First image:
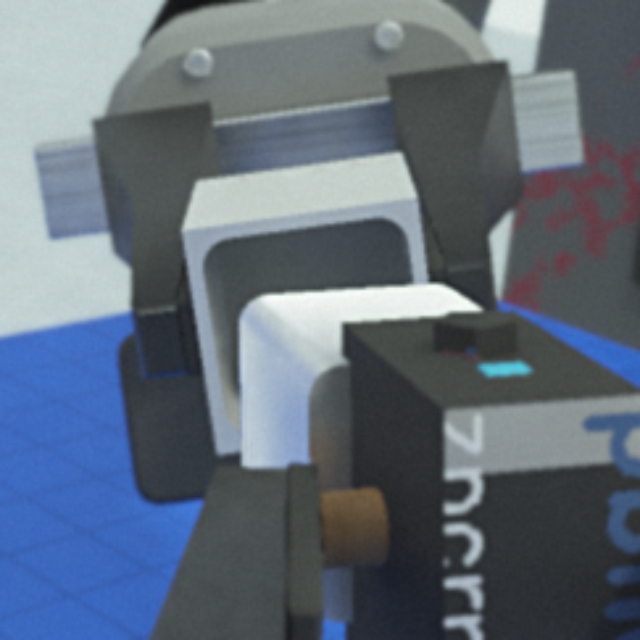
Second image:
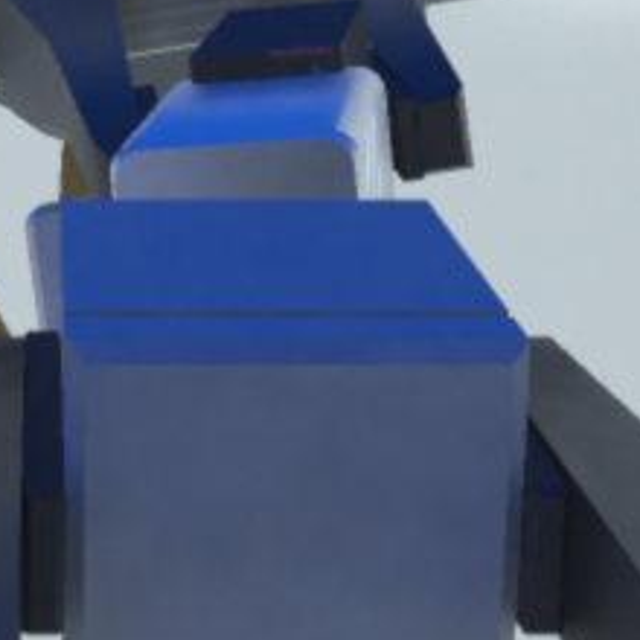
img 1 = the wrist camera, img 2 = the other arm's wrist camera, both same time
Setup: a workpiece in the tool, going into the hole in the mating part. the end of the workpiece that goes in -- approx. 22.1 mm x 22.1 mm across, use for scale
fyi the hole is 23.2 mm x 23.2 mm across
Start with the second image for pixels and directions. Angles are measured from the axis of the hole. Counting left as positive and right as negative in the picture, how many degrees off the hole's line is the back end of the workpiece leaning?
-13°

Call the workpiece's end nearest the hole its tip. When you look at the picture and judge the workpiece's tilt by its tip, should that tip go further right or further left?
The tip should go further right.

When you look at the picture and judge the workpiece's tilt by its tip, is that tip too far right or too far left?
The tip is too far left.

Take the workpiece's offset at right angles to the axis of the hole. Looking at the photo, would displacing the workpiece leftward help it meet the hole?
Yes

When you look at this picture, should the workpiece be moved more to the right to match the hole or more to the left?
left

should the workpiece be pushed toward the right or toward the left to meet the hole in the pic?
toward the left
